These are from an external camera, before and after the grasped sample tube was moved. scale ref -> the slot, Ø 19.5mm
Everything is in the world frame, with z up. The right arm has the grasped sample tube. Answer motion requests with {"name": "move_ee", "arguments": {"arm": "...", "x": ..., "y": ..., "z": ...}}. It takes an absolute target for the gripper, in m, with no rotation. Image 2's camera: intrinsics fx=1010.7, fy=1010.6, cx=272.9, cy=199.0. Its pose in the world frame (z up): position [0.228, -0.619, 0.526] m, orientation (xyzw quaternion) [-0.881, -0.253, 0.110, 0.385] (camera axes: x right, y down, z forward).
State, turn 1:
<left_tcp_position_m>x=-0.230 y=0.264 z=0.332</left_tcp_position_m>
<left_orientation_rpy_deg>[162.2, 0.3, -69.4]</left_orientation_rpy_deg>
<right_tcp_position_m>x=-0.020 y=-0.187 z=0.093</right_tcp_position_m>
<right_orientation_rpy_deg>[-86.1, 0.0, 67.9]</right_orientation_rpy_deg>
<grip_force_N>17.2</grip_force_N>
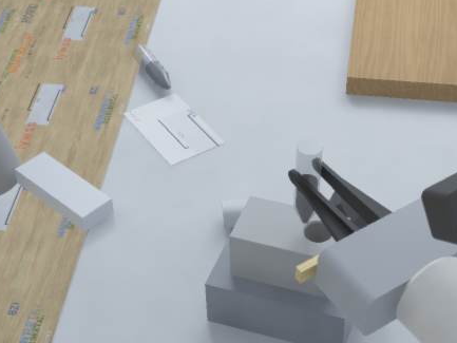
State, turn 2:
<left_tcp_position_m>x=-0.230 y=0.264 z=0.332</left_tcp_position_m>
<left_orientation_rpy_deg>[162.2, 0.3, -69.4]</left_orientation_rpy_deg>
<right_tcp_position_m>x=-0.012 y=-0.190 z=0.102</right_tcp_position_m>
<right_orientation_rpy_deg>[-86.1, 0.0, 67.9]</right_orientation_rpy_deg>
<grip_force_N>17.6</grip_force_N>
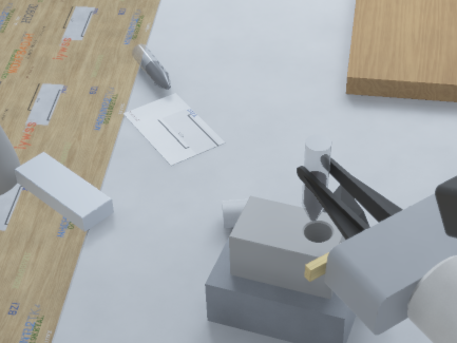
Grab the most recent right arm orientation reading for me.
[-86.1, 0.0, 67.9]
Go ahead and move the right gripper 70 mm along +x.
{"name": "move_ee", "arguments": {"arm": "right", "x": 0.058, "y": -0.190, "z": 0.102}}
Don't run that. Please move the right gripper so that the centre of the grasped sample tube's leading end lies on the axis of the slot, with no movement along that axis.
{"name": "move_ee", "arguments": {"arm": "right", "x": -0.010, "y": -0.185, "z": 0.102}}
